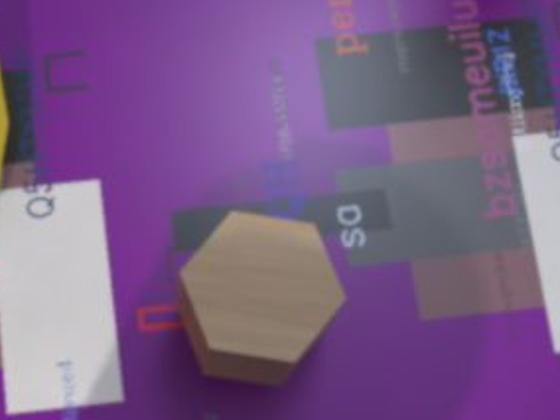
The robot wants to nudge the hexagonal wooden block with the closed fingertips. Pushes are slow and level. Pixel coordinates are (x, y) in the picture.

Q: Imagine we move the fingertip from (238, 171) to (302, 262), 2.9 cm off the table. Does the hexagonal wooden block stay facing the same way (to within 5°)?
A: No.
